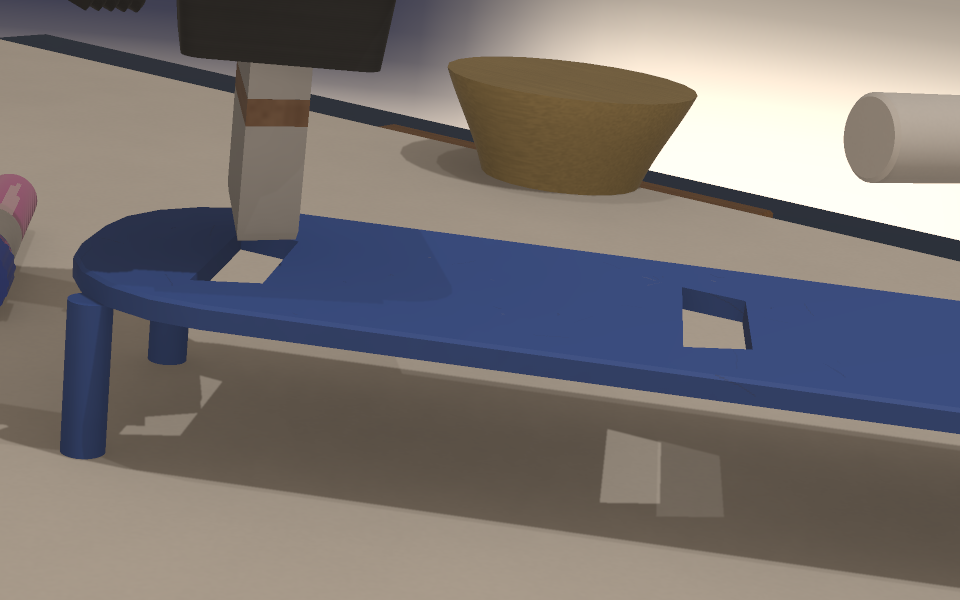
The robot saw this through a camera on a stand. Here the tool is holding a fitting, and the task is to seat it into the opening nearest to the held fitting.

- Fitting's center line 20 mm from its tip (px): [275, 50]
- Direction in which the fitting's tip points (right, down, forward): [-0.11, 0.95, 0.28]
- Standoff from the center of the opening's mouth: 3.5 mm
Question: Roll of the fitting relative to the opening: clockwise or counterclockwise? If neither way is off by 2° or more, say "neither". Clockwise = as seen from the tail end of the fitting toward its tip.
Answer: Counterclockwise
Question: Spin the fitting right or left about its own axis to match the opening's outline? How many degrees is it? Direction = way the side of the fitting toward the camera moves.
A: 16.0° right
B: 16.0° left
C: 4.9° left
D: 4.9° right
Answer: B
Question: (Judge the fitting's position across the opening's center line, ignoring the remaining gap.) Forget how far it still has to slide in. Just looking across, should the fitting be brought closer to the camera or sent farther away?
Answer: closer
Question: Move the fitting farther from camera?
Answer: No
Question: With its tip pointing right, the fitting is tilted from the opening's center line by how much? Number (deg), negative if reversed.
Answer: -0.2
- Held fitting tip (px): [261, 216]
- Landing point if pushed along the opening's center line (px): [259, 245]
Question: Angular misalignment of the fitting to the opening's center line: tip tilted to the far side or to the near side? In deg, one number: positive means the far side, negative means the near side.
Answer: 0.3
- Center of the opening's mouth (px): [249, 257]
